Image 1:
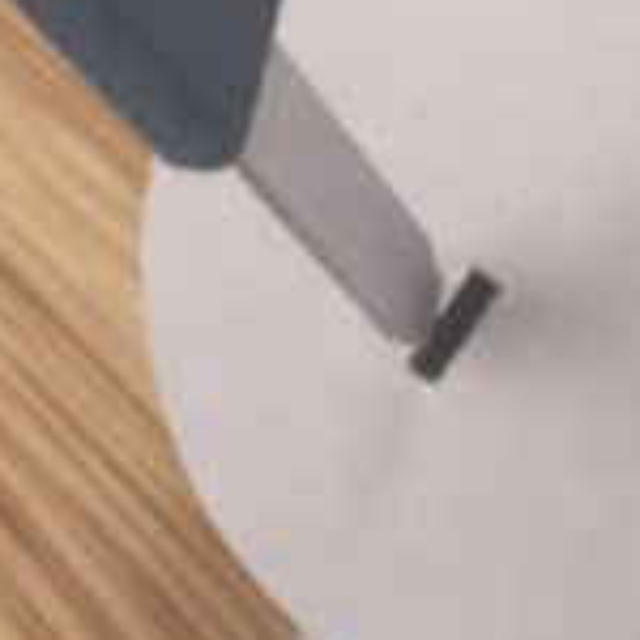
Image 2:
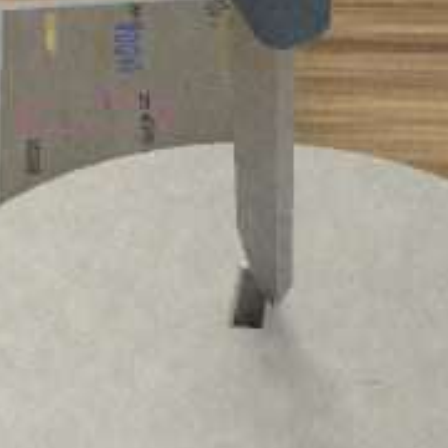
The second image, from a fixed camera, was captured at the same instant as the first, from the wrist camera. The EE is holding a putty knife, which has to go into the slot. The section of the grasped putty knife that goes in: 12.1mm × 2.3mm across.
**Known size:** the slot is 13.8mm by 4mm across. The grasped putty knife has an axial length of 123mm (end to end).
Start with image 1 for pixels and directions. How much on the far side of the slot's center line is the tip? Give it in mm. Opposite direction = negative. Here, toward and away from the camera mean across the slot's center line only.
+1.6
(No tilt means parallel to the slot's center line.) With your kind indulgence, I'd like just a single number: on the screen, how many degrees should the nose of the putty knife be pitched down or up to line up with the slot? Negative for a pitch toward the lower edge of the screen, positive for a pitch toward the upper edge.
+17°
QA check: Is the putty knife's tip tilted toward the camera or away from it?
The tip is tilted 9° away from the camera.
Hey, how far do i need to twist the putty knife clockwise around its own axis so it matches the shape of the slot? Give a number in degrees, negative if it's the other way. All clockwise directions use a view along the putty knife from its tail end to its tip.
+32
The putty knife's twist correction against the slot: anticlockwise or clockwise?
The twist correction is clockwise.
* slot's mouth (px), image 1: (449, 326)
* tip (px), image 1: (431, 316)
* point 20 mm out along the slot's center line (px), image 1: (354, 309)
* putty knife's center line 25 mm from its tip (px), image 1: (359, 229)
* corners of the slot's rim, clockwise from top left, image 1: (470, 265), (498, 288), (428, 387), (402, 363)
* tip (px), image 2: (264, 287)
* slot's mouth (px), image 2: (252, 294)
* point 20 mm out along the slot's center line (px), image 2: (253, 176)
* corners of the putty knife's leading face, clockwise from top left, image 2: (249, 269), (256, 266), (279, 304), (272, 307)
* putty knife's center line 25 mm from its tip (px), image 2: (263, 181)
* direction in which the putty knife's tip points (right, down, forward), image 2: [0.10, 0.46, 0.88]
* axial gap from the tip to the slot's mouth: 1.3 mm
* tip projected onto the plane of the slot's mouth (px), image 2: (264, 294)
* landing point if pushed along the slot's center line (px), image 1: (437, 317)
